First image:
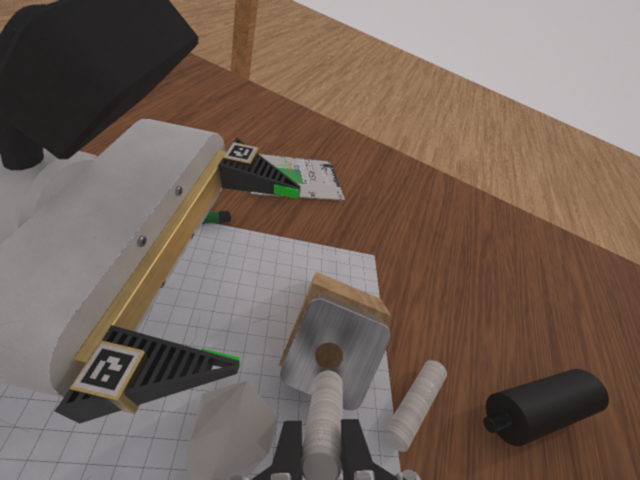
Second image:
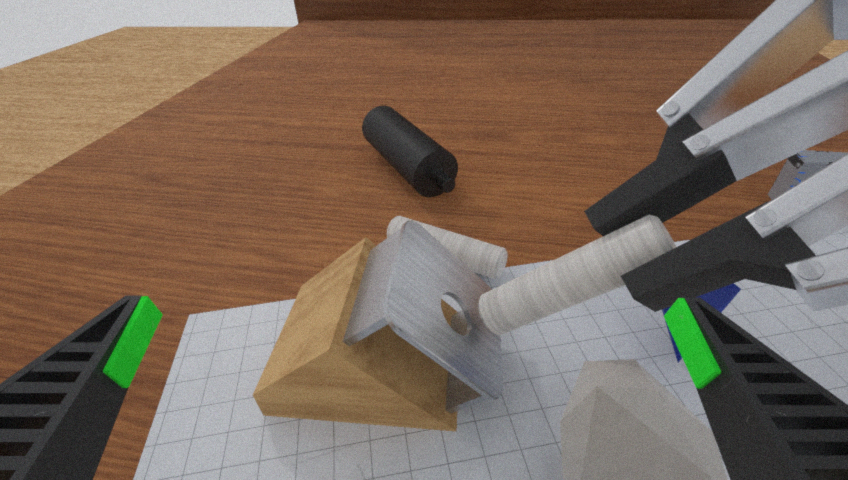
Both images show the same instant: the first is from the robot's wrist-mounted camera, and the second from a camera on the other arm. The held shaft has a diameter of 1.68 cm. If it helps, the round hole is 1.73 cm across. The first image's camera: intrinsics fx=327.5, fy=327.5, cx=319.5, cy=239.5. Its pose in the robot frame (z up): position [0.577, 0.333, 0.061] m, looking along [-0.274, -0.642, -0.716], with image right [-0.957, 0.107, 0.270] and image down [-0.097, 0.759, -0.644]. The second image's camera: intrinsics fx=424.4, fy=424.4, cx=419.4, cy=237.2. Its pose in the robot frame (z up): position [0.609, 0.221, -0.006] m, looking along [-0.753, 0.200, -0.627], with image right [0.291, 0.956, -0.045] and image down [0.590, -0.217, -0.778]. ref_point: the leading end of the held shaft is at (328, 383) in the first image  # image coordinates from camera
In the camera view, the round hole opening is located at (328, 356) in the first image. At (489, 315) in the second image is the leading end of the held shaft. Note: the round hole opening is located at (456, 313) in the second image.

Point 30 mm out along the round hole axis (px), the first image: (328, 380)
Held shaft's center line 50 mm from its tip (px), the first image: (323, 439)
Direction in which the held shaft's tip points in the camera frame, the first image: [0.07, -0.07, 0.99]
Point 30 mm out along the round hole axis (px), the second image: (524, 277)
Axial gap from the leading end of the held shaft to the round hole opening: 5.1 mm
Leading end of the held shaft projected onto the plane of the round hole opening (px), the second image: (479, 320)
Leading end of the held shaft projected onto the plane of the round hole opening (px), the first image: (328, 378)

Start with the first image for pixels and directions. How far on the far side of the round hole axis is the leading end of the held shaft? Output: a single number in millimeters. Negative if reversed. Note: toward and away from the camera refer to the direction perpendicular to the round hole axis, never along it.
14.1

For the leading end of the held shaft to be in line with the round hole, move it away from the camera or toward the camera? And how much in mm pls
Toward, 14.1 mm

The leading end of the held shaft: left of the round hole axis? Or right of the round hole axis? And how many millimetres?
Left, 0.1 mm

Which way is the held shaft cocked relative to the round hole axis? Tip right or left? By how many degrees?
Right, 3 degrees
